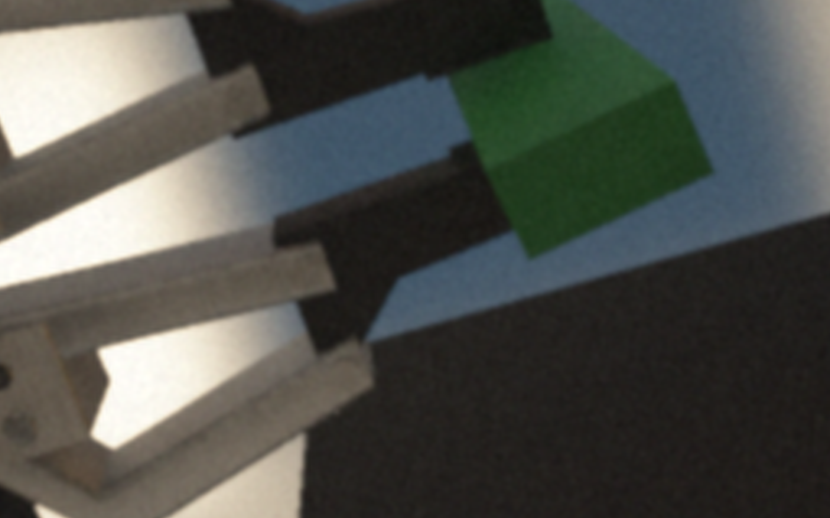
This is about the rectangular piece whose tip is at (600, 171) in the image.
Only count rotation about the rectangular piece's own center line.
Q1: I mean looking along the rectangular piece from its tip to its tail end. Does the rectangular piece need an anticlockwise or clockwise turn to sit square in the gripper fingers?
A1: clockwise
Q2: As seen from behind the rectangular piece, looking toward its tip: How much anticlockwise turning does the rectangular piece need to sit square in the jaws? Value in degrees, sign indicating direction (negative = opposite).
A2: 7
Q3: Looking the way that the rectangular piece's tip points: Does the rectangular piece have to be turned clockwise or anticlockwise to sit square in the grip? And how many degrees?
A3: 7 degrees anticlockwise
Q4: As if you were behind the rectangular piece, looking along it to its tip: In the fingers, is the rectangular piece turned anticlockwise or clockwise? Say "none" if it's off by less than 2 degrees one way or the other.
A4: clockwise
